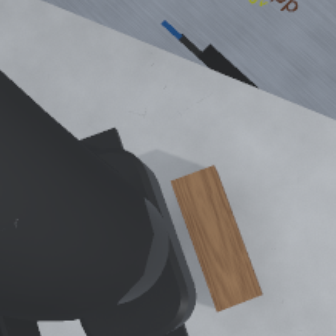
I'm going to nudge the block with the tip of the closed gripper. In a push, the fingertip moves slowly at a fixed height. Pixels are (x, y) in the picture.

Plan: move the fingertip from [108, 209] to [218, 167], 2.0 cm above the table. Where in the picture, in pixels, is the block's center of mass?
[217, 238]

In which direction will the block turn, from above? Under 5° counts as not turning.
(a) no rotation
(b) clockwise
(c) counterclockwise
b
